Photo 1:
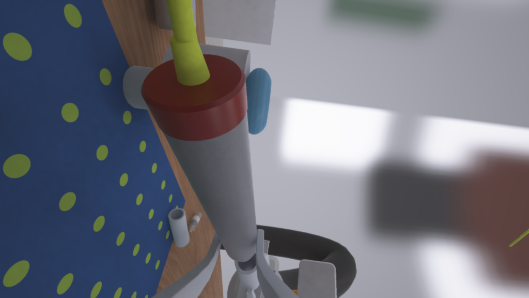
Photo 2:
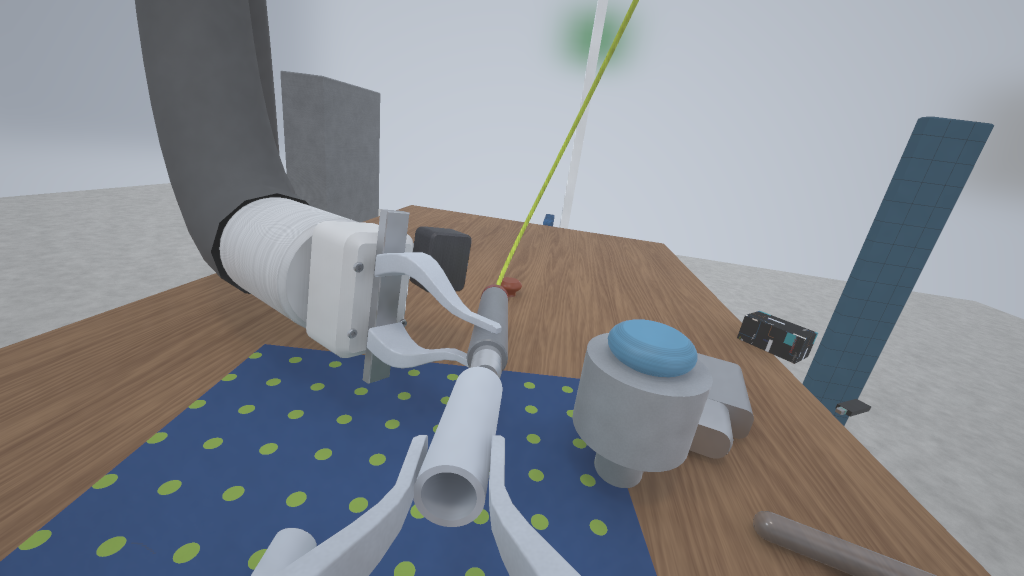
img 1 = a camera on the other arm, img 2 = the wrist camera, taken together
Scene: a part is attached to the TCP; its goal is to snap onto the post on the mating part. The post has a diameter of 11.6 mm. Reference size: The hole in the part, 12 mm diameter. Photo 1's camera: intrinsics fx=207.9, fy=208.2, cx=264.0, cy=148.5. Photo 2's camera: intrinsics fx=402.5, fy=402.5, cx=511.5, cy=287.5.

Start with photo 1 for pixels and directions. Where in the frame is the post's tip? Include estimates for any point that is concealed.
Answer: (243,251)

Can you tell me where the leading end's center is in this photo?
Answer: (247,259)

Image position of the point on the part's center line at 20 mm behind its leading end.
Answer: (248,268)

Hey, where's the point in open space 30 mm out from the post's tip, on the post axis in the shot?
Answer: (247,263)

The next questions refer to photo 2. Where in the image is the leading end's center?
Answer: (478,388)

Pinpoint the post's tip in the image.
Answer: (485,376)

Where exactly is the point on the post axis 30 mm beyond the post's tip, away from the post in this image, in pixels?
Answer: (479,423)

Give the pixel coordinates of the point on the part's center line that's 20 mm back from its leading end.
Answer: (469,422)

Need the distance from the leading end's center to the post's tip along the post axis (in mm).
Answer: 11.7

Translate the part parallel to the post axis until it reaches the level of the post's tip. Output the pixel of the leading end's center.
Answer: (481,372)

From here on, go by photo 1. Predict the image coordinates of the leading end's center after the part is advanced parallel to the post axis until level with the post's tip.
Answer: (246,254)

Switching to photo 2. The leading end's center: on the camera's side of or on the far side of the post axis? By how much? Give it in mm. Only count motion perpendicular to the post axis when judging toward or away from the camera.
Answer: 1.4 mm to the camera's side

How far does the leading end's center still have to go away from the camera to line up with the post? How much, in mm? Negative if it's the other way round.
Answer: +1.4

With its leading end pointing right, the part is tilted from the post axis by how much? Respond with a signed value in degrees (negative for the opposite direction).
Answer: +4

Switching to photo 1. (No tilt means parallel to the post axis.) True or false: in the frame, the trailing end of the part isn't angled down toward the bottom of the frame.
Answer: False

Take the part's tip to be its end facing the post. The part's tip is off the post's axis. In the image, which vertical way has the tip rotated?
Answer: Up

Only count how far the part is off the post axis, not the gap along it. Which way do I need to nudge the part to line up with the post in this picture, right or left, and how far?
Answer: Left, 1.3 mm

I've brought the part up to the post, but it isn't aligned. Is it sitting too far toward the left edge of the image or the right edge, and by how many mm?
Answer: The right edge, 1.3 mm
